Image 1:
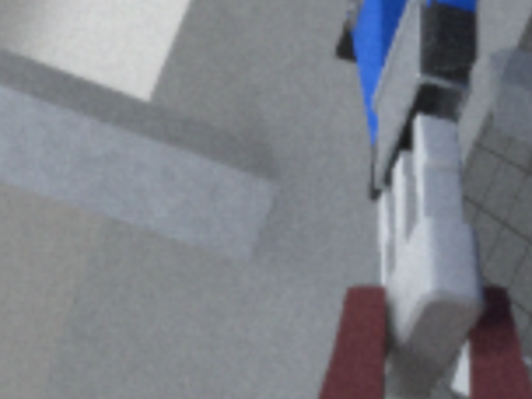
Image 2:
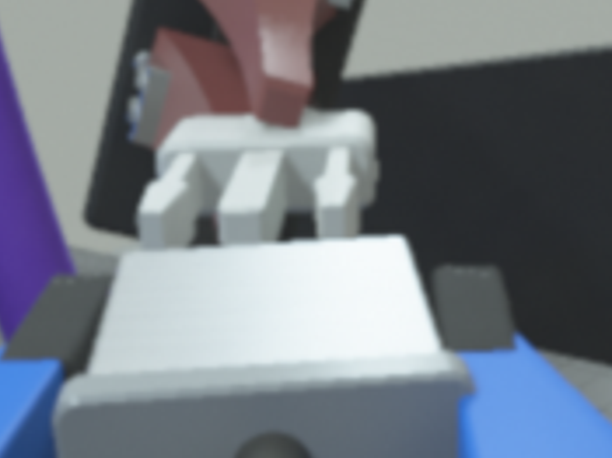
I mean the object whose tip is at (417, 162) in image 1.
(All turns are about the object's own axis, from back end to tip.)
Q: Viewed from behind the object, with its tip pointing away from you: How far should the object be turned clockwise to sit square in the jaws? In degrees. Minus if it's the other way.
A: -19
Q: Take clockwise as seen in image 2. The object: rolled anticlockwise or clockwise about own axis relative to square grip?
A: anticlockwise
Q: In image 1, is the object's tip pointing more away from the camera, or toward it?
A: away
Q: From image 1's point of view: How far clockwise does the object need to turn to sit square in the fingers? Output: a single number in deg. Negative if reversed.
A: -19
